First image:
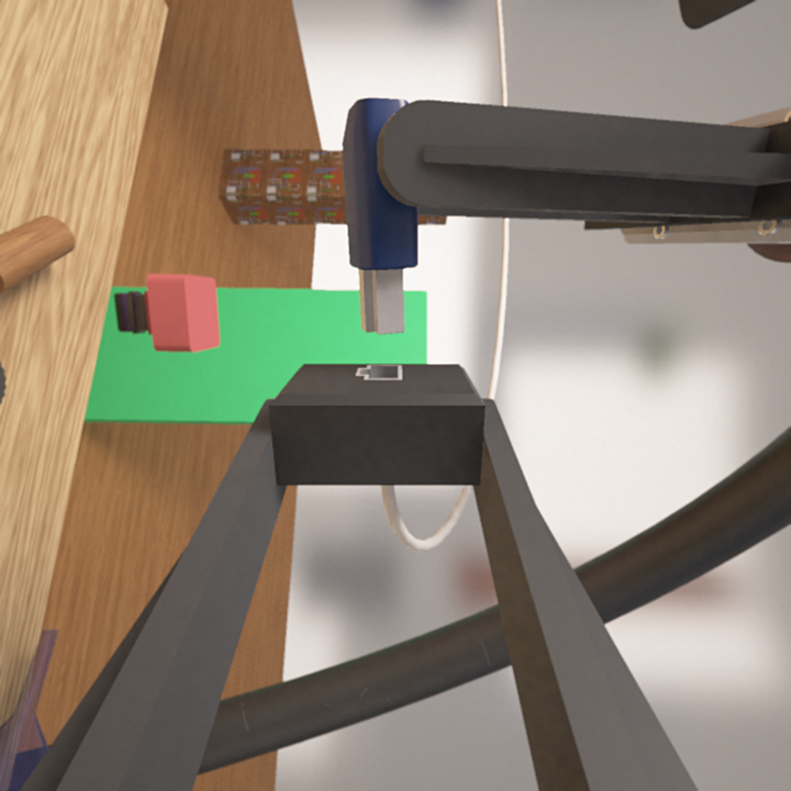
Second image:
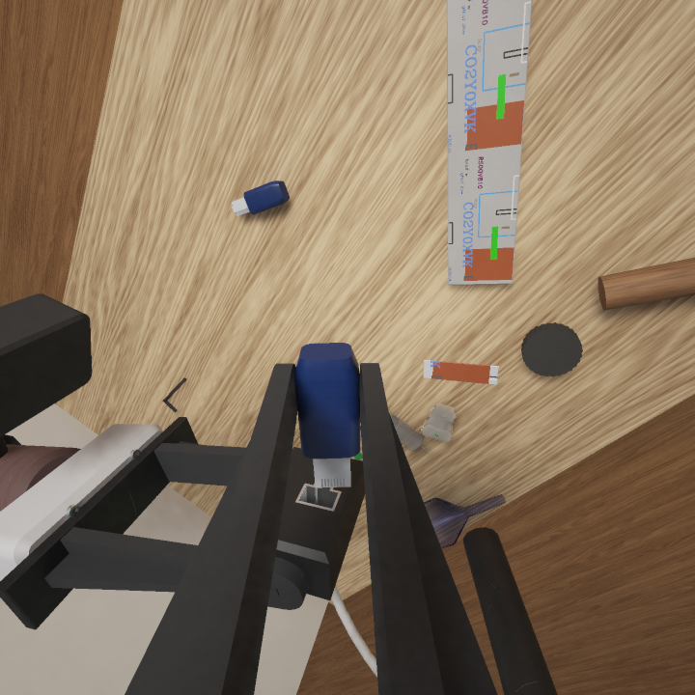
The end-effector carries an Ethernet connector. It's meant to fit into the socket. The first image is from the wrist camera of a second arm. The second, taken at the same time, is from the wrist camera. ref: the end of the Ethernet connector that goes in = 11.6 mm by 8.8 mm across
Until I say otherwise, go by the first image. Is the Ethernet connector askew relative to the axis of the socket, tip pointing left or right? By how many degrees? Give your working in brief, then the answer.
Tip at (385, 329)
30 mm back along its center line: (380, 198)
If it were straight, that would be at (383, 198)
The difference has a component of 3.6 px left
At about 4.39 px/mm, that's 3.6 / 4.39 = 0.8 mm
Its back end leans asin(0.8 / 30) = 2° that way, so its tip points right
So: right, 2°
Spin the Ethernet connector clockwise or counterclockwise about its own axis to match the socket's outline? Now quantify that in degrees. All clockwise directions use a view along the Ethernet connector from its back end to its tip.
clockwise, 17°
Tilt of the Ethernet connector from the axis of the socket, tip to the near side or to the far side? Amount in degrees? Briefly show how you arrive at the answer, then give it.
If it were straight, the Ethernet connector would be seen about 81° from end-on
It's seen about 78° from end-on
Its back end leans 81 - 78 = 3° to the near side, so its tip points to the far side
So: far side, 3°
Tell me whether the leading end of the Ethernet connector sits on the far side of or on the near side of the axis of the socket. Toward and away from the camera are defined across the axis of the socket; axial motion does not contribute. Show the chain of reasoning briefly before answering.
The first image: tip at (385, 329), socket at (383, 372)
The second image: tip at (333, 480), socket at (318, 496)
Let g be the gap along the axis, d the offset away from the first image's camera, and s the offset to the right in the first image
s ≈ 0.4 mm
In the first image it looks 10.7 mm out along the axis: 0.97 g + 0.25 d = 10.7
In the second image it looks 5.1 mm across the axis (right is positive): 0.94 d - 0.35 s = 5.1
Solving: g = 9.6 mm, d = 5.6 mm
So: far side
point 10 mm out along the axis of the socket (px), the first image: (383, 331)
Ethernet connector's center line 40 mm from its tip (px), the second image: (327, 375)
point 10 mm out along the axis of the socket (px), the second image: (317, 475)
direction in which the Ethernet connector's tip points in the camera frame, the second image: [0.03, 0.90, 0.44]
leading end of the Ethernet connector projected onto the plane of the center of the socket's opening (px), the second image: (333, 500)
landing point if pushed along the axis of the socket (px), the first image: (385, 366)
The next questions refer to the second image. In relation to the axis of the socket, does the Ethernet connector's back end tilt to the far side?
yes
